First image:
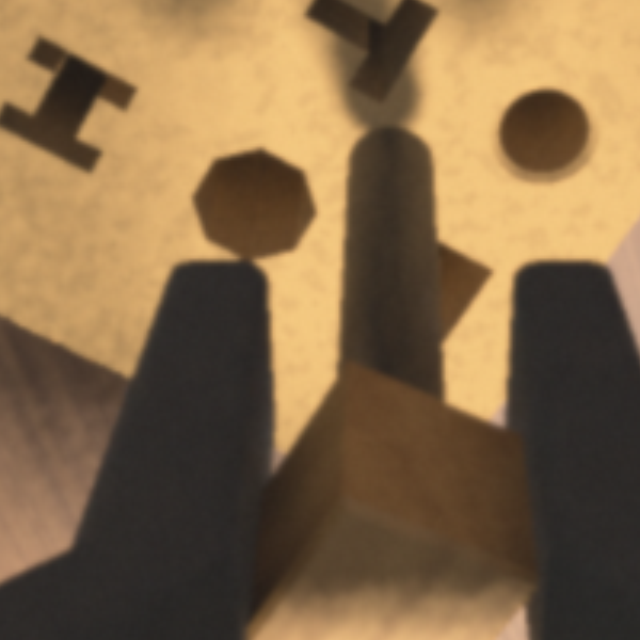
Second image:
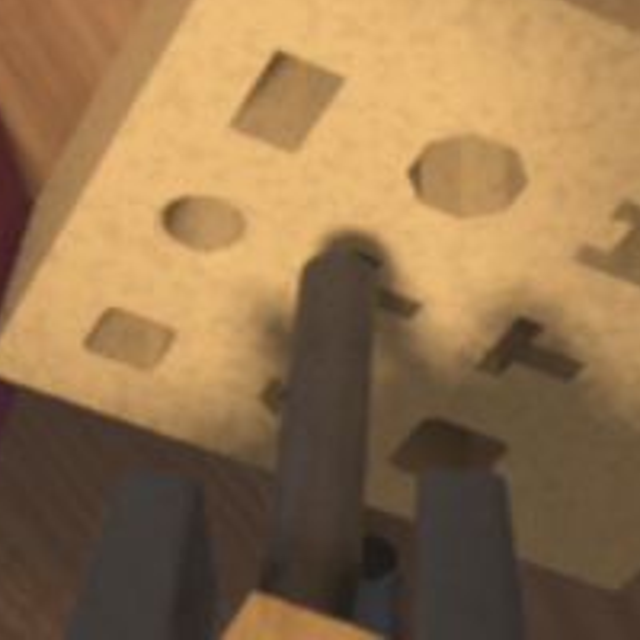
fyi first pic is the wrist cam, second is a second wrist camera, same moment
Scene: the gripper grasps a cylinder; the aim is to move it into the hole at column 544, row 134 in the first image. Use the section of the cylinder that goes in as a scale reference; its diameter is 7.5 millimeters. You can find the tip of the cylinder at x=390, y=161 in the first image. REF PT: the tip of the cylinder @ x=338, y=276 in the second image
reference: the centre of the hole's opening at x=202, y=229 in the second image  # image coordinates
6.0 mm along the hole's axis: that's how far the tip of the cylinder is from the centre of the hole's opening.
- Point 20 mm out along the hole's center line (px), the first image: x=571, y=229
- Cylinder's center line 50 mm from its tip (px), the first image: x=390, y=591
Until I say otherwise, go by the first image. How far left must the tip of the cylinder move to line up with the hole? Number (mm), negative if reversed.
-14
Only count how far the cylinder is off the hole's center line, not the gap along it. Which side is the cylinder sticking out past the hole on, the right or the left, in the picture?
left
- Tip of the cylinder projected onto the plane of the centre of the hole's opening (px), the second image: x=342, y=228
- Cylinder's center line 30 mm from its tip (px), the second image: x=312, y=554
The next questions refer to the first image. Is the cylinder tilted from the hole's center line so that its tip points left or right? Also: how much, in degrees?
Right, 2°
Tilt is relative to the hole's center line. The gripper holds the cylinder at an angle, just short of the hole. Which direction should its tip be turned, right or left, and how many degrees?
Left, 2 degrees
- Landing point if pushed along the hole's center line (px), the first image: x=389, y=135
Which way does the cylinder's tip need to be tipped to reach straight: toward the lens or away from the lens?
Away from the lens, by 7°.
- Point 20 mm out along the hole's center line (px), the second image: x=169, y=404
